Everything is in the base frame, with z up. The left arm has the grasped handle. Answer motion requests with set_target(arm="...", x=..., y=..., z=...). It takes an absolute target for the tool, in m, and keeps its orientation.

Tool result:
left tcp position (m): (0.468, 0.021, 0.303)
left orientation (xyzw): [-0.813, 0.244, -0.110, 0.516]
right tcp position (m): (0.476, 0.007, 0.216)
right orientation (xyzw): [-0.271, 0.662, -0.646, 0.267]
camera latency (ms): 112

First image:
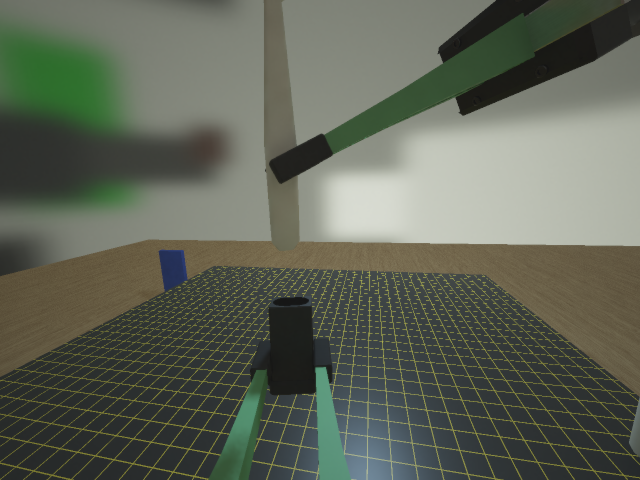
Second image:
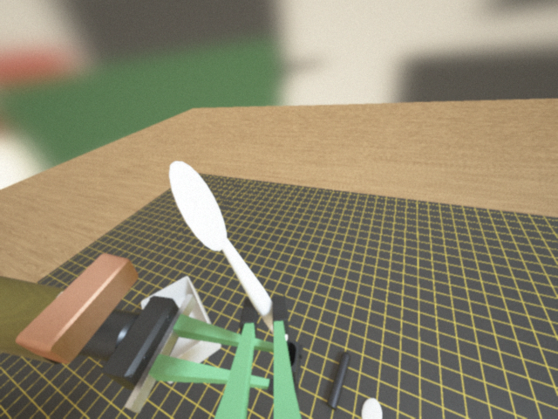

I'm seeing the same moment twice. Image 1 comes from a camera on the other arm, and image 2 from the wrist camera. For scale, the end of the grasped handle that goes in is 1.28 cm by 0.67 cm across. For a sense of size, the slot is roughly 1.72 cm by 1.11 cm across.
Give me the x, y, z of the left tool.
(0.468, 0.021, 0.303)
